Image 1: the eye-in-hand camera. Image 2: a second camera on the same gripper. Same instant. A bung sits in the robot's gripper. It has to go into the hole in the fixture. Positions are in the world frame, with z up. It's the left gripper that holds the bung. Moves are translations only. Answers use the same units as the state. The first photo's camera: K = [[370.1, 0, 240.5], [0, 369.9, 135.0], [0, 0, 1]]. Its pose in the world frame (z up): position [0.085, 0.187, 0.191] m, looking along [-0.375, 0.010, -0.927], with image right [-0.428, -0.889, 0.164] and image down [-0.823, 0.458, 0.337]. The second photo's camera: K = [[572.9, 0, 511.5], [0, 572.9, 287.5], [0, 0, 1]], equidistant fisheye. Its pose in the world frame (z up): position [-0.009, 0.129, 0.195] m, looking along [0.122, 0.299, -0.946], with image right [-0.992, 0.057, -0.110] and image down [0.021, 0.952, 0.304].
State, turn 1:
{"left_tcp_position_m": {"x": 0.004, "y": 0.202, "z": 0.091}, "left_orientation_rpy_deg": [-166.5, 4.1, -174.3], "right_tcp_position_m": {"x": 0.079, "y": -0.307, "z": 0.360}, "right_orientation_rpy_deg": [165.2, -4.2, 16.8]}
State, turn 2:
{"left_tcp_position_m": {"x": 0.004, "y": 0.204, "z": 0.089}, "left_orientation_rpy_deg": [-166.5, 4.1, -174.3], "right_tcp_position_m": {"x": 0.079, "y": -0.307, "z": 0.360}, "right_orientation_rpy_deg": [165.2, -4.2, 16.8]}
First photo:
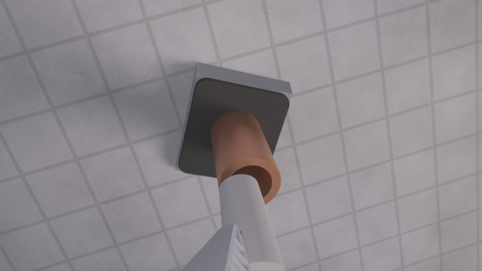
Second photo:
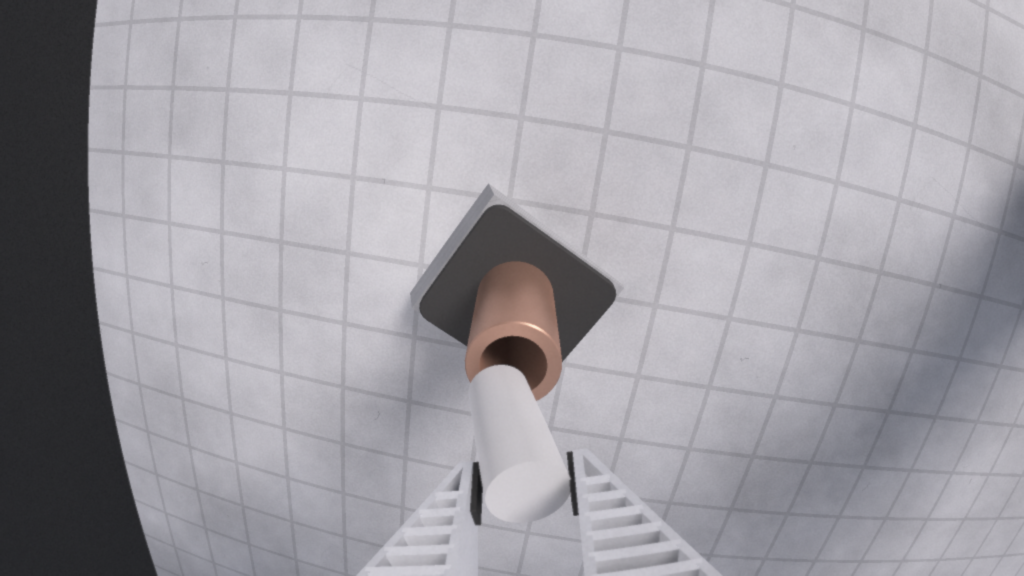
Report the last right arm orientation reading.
[165.2, -4.2, 16.8]
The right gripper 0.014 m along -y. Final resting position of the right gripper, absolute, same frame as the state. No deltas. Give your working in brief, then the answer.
Now at {"x": 0.079, "y": -0.307, "z": 0.360}
Move by {"x": 0.000, "y": -0.014, "z": 0.000}
x: 0.079 + 0.000 = 0.079
y: -0.307 - 0.014 = -0.321
z: 0.360 + 0.000 = 0.360
So: {"x": 0.079, "y": -0.321, "z": 0.360}
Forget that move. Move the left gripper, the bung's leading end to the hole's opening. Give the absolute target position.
{"x": 0.000, "y": 0.199, "z": 0.084}
